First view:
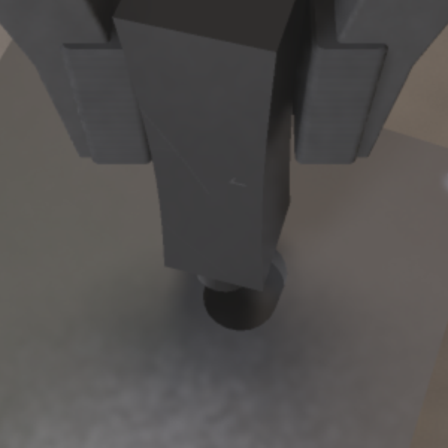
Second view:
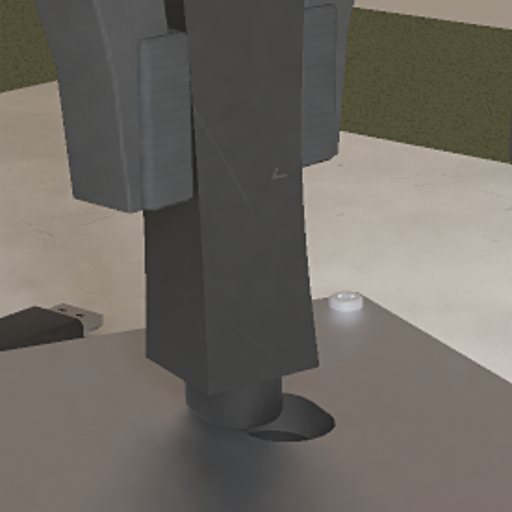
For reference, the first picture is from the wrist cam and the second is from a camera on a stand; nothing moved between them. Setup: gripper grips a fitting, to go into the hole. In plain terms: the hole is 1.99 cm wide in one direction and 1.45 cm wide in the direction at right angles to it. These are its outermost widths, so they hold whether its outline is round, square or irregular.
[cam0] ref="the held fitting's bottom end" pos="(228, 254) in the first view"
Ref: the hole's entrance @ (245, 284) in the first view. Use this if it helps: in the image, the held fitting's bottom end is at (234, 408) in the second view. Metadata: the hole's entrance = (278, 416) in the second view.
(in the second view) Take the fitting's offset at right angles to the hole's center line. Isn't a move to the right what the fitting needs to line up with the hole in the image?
Yes
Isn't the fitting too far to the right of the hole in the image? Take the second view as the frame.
No
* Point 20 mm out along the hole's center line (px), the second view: (278, 290)
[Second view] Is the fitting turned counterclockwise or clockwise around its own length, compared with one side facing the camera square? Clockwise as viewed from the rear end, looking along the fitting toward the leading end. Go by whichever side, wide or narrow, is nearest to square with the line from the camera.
Counterclockwise
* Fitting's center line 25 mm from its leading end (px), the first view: (226, 178)
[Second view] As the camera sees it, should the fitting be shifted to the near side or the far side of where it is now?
the near side
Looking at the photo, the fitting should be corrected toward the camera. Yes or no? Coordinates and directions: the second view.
Yes
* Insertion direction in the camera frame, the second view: [-0.01, 0.92, 0.40]
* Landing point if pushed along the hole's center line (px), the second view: (234, 411)
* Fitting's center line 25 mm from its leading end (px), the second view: (224, 250)
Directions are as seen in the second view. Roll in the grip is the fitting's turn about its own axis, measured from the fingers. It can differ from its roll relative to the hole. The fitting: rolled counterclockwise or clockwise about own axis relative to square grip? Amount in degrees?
Clockwise, 17°
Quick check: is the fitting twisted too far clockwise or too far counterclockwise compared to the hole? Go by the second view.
counterclockwise
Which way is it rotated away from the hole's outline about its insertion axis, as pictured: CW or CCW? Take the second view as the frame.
CCW
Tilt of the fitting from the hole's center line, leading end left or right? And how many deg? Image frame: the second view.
Right, 2°
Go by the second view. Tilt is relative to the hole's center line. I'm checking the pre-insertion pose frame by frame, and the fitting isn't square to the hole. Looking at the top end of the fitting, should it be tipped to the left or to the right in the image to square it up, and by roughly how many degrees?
To the right, about 2°
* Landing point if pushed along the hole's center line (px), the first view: (228, 255)
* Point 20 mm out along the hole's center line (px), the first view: (248, 233)
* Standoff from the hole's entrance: 0 mm
